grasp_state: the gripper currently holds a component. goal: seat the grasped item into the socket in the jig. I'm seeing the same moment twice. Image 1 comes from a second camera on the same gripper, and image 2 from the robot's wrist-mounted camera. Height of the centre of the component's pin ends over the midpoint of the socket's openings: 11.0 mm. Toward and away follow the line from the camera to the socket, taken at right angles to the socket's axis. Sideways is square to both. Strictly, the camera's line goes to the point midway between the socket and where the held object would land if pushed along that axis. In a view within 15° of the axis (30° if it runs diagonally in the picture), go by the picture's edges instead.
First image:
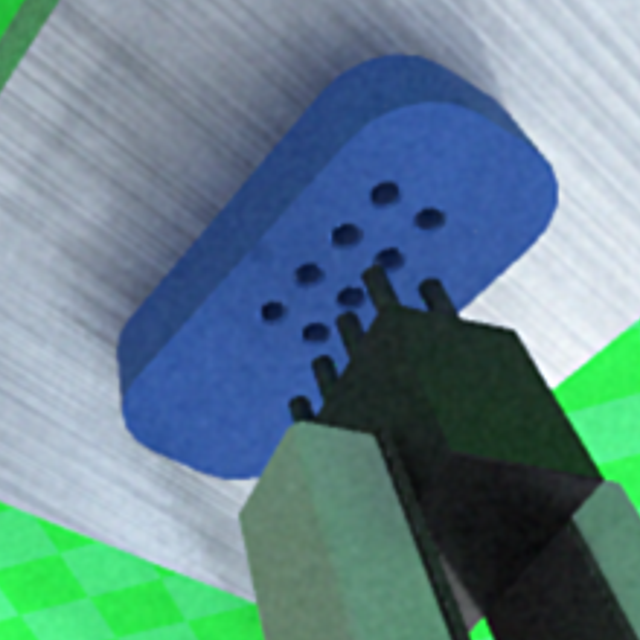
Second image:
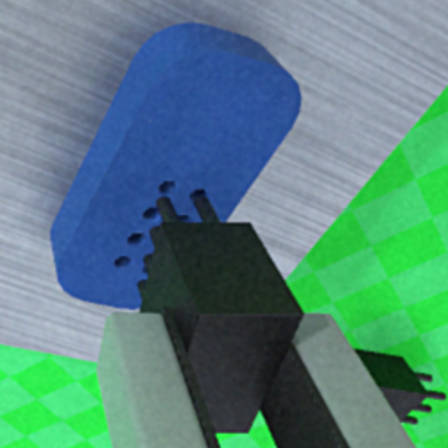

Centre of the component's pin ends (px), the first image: (361, 347)
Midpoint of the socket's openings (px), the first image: (348, 268)
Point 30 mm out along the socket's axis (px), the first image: (412, 420)
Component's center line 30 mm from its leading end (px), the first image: (433, 527)
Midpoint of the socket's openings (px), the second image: (159, 231)
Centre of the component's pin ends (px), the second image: (171, 245)
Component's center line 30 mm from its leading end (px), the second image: (215, 355)
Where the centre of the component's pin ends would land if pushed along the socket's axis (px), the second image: (158, 214)
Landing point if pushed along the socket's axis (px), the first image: (341, 297)
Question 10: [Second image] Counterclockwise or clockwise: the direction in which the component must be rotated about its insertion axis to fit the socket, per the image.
clockwise
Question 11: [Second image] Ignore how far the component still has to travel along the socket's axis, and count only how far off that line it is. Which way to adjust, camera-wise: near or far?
Far.
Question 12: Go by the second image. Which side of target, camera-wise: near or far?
Near.
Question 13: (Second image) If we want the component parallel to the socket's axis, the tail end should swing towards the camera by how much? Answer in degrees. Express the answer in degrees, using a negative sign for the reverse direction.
-1
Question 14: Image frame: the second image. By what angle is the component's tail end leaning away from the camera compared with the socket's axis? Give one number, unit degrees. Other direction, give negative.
-1
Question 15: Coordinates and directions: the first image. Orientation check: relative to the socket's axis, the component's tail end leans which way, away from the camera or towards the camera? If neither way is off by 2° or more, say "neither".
neither
